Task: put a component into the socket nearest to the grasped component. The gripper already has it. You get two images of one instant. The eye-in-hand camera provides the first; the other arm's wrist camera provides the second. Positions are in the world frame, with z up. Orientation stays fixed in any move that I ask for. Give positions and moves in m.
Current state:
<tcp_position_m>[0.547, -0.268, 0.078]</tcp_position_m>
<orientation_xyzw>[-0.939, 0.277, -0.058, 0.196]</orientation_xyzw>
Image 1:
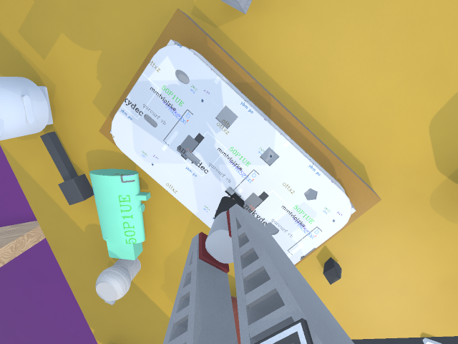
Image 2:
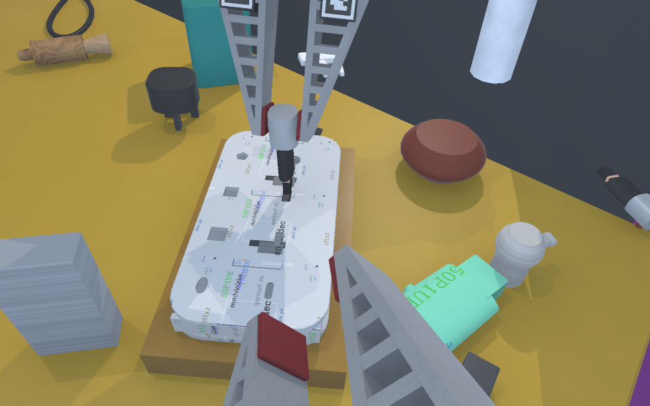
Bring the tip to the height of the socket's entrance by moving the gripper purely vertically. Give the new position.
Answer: [0.547, -0.268, 0.077]
